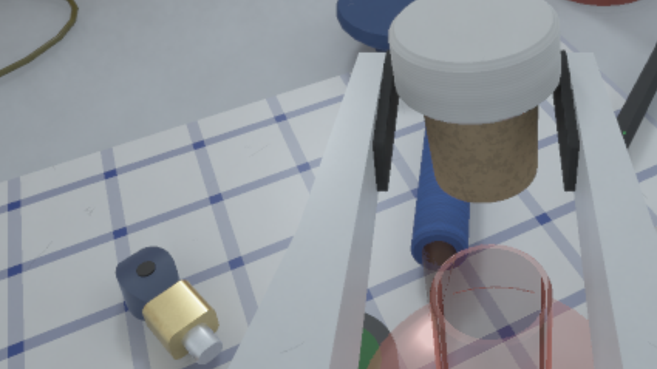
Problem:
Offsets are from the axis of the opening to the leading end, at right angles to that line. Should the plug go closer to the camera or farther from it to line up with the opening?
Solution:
Closer

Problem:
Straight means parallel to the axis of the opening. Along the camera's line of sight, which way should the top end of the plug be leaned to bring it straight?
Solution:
Toward the camera

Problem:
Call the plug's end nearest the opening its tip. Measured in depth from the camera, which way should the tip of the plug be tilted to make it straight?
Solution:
Away from the camera

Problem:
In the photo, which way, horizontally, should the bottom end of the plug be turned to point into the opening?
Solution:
Left

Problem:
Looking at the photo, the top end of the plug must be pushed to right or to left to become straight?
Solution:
right
